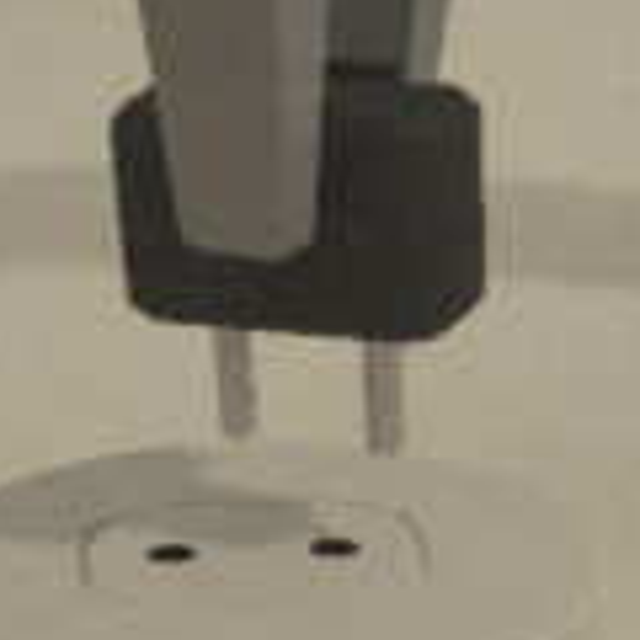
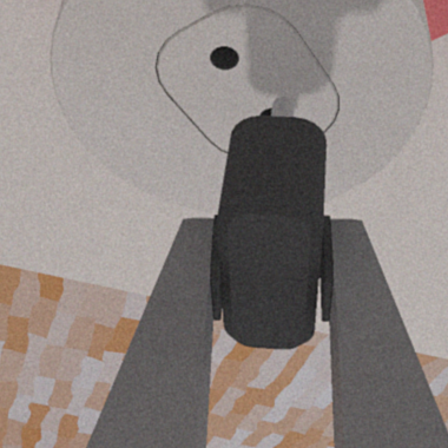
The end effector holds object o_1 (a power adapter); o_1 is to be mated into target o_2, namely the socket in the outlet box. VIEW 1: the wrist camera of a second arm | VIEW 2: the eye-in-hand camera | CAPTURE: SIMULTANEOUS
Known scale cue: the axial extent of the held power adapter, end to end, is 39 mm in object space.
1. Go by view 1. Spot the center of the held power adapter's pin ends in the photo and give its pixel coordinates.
[311, 442]
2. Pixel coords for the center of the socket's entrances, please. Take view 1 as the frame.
[252, 551]
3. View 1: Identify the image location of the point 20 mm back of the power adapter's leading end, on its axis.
[300, 272]
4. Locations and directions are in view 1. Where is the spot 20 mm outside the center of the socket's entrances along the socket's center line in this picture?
[252, 384]
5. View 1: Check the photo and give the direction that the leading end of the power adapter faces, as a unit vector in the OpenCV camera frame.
[0.12, 0.84, 0.53]
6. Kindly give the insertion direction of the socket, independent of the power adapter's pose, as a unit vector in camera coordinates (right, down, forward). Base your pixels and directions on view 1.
[0.04, 0.86, 0.50]
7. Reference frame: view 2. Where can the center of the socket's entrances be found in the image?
[249, 89]
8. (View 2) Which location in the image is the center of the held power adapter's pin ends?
[283, 140]
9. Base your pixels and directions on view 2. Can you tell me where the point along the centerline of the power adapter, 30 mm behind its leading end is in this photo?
[272, 248]
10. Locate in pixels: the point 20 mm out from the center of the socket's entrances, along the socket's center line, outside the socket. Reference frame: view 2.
[246, 155]
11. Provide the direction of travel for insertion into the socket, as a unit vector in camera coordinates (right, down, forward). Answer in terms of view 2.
[0.03, -0.77, 0.63]
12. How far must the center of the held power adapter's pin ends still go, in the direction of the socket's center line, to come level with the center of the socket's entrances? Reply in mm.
11.6 mm
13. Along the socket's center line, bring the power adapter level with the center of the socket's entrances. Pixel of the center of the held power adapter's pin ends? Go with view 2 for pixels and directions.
[282, 103]
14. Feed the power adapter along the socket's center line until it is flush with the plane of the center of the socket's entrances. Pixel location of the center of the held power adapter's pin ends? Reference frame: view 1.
[311, 536]
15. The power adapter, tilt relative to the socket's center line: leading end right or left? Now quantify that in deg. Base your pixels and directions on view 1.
Right, 4°
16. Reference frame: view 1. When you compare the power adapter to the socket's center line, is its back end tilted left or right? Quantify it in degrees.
Left, 4°
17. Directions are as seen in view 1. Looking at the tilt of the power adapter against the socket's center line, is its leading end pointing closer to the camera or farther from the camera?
Farther
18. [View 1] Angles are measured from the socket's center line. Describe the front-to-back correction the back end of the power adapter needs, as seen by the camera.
Leaning away from the camera
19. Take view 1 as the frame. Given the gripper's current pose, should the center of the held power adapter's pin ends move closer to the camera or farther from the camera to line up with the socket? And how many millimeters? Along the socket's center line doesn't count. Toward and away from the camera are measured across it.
Closer, 4.5 mm
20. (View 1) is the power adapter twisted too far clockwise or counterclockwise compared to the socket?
clockwise
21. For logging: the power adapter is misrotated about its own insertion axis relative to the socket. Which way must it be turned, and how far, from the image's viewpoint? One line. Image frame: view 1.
counterclockwise 32 degrees
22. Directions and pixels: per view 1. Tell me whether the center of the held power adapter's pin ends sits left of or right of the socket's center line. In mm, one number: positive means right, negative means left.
+6.8
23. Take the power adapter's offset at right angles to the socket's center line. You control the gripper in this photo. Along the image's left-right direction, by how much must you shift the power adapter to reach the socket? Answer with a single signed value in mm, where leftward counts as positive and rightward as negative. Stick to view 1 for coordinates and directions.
+6.8 mm
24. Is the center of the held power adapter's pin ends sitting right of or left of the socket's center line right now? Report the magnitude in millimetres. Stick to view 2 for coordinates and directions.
Right, 7.2 mm
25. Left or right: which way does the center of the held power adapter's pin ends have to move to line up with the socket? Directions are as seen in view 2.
Left
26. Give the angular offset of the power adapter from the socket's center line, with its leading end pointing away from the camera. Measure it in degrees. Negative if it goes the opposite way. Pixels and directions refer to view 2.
+2
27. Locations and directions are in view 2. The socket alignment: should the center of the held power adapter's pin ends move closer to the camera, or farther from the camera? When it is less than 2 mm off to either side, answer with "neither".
Closer
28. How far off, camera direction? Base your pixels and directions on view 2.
3.8 mm too far from the camera.
